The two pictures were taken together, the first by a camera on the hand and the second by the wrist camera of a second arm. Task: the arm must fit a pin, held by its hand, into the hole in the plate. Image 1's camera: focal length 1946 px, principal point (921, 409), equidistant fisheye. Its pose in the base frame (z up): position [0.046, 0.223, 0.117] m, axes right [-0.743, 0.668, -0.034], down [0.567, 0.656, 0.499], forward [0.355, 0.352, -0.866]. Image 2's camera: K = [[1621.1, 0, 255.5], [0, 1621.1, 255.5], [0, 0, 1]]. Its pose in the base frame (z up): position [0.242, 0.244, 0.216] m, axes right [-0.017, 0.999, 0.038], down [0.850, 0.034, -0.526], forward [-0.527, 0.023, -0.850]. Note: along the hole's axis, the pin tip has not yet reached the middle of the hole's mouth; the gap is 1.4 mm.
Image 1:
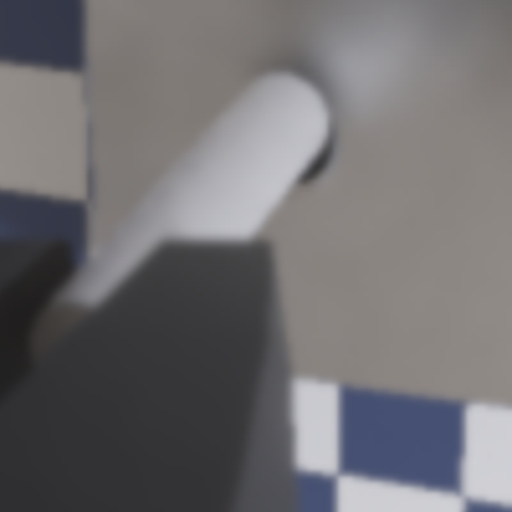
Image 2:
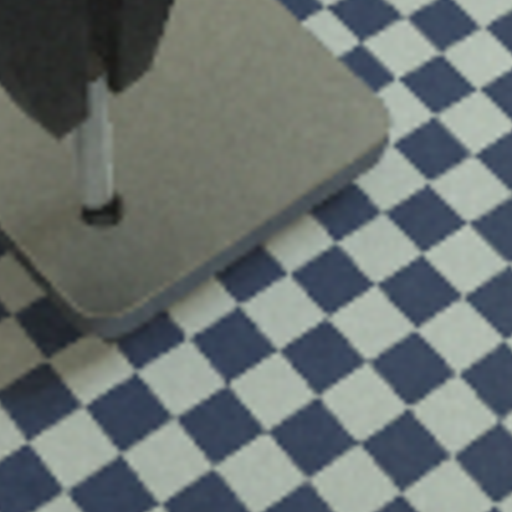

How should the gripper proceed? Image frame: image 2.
Move the pin 1 mm right and 2 mm towards the camera. Then push it straight in.
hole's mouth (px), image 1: (283, 144)
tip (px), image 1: (283, 118)
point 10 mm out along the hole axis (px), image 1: (228, 211)
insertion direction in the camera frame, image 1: [0.03, -0.50, 0.87]
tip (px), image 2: (94, 191)
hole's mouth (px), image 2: (101, 208)
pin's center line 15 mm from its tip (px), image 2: (89, 133)
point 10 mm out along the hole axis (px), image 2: (98, 170)
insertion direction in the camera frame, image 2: [-0.04, 0.53, 0.85]
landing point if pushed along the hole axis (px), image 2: (94, 196)
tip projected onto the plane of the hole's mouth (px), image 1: (290, 110)
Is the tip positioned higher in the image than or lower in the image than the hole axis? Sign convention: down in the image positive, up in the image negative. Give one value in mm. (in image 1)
-2
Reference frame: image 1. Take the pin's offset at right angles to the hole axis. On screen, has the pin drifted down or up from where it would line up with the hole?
Up
